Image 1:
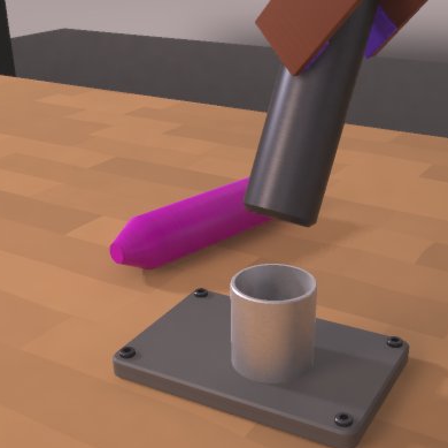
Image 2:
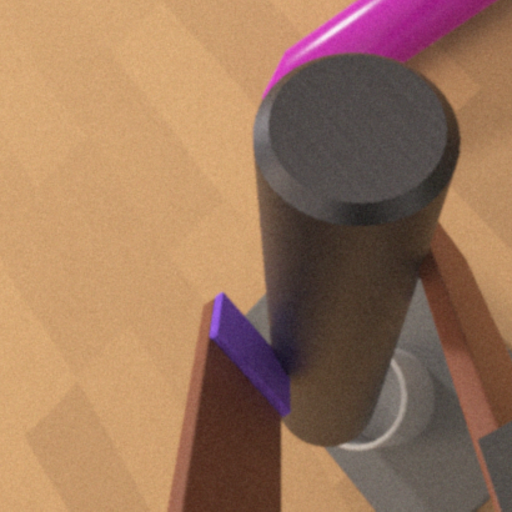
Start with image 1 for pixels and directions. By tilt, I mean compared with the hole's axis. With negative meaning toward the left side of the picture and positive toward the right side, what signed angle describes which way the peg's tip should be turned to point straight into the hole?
+14.7°
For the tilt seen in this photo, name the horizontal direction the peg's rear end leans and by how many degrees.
Right, 14.7°
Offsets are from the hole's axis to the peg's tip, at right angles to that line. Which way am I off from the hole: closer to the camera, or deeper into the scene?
Closer to the camera.
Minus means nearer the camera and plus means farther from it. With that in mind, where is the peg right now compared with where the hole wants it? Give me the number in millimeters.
-0.8 mm
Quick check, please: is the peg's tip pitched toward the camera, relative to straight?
Yes
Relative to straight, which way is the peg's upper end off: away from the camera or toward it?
Its upper end is off away from the camera.
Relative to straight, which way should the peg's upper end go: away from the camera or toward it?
Its upper end should go toward the camera.
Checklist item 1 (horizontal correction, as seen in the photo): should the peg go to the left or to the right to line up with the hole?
Left
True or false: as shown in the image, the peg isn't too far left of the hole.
True
